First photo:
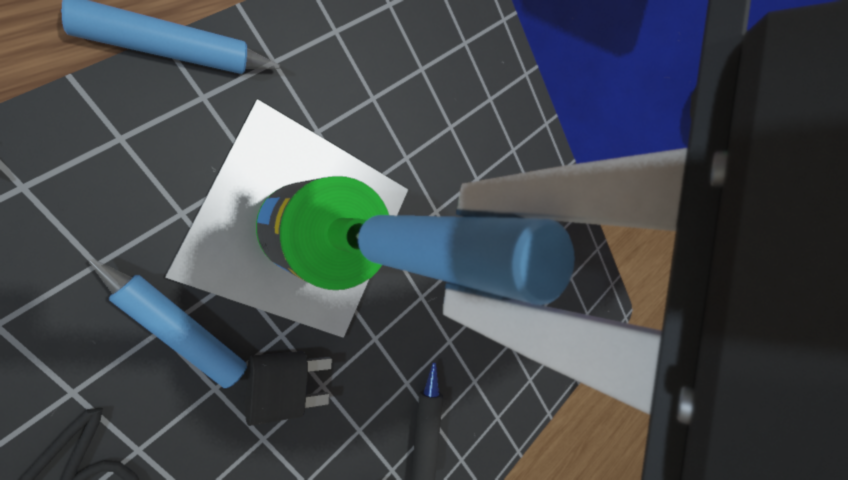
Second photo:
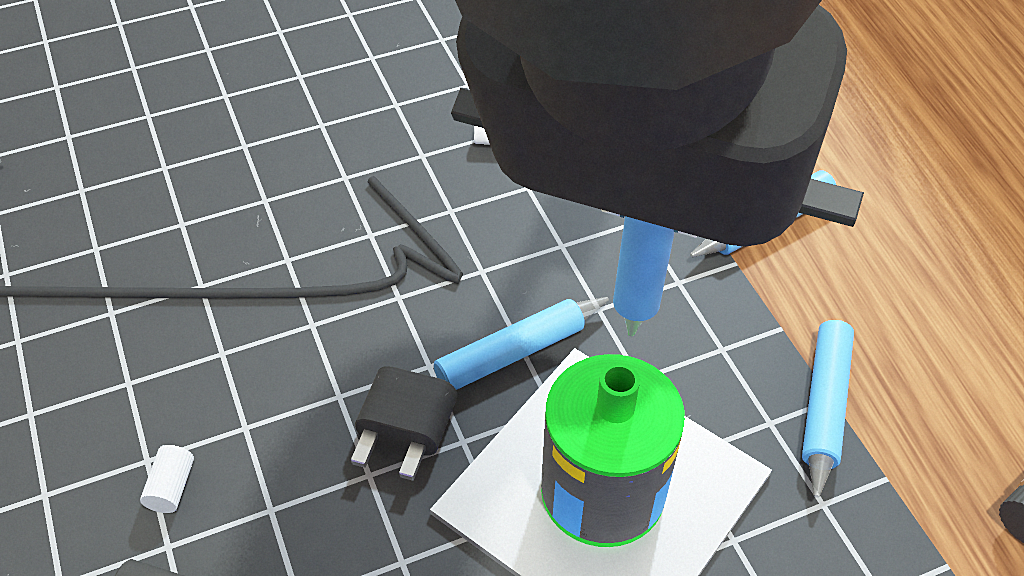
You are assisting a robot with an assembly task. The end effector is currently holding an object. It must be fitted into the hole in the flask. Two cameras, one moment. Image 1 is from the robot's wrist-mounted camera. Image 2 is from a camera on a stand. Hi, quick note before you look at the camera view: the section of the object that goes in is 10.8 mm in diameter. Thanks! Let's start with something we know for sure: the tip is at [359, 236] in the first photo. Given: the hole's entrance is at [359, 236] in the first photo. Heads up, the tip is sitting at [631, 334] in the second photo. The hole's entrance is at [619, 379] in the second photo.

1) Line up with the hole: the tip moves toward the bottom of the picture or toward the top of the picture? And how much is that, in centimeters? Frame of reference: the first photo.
0.01 cm down

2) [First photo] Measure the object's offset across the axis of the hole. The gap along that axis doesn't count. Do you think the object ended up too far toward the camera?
Yes

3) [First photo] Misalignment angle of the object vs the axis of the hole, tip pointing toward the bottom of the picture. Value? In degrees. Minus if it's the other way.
0
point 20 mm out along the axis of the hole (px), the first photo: [379, 239]
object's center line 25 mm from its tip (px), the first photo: [389, 240]
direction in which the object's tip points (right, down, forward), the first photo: [-0.52, -0.06, 0.85]
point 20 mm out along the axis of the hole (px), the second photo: [624, 348]
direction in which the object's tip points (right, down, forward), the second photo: [-0.01, 0.62, 0.79]
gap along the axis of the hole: 1.87 cm
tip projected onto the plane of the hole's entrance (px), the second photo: [626, 363]
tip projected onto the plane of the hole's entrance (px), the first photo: [341, 233]

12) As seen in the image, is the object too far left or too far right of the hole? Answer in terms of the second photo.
Too far right
